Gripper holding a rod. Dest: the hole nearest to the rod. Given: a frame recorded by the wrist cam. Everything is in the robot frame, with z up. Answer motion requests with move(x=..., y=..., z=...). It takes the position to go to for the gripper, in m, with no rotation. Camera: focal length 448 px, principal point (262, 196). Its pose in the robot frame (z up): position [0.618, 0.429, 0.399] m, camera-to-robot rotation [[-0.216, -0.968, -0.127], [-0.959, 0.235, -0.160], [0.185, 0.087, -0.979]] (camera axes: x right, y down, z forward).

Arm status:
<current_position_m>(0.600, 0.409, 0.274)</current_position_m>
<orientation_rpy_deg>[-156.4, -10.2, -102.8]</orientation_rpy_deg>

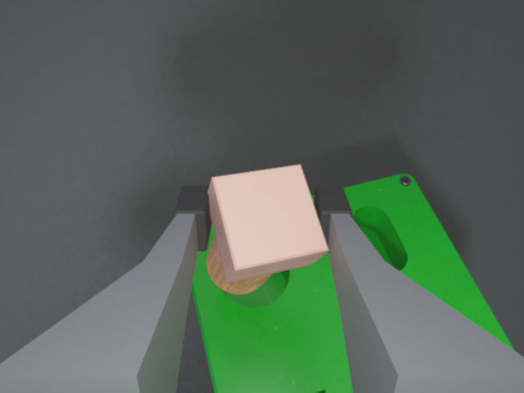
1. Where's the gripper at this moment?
(0.600, 0.409, 0.274)

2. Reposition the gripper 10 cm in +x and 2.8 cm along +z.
move(x=0.700, y=0.409, z=0.302)

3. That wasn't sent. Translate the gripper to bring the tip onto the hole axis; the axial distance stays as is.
move(x=0.602, y=0.403, z=0.272)

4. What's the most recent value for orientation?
[-156.4, -10.2, -102.8]
